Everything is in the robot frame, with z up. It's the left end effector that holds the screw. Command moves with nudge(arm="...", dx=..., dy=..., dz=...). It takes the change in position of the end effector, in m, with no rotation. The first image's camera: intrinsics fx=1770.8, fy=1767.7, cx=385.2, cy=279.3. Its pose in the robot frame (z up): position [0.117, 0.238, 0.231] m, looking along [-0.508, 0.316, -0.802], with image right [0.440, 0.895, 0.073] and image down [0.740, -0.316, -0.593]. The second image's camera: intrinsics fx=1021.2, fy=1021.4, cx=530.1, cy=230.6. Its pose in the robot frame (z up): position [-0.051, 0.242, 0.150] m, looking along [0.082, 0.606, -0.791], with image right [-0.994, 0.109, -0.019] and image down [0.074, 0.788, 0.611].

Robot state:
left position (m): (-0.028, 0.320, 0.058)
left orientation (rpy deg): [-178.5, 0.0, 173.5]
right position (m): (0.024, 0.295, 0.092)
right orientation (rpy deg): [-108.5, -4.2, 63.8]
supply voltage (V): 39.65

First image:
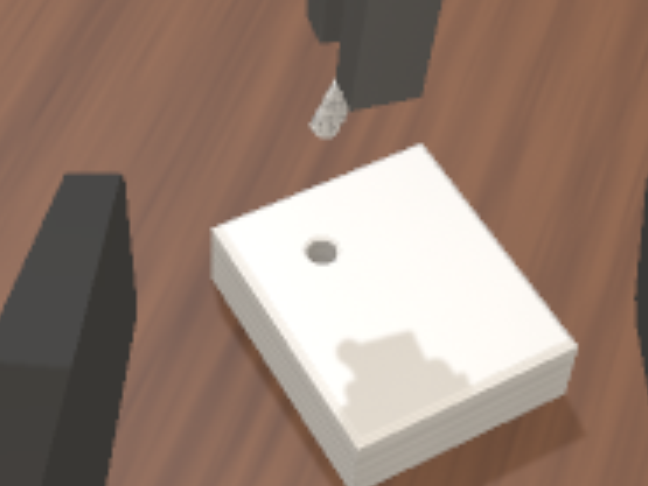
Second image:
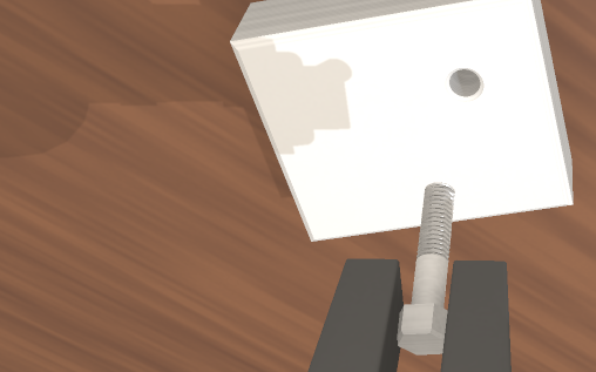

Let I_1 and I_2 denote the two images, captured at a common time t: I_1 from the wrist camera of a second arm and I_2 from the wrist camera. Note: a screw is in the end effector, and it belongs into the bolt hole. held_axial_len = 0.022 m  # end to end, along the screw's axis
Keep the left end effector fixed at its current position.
nudge(arm="left", dx=0.000, dy=0.000, dz=0.000)
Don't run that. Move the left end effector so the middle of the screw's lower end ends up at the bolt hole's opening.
nudge(arm="left", dx=-0.001, dy=0.002, dz=-0.030)
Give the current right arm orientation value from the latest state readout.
[-108.5, -4.2, 63.8]
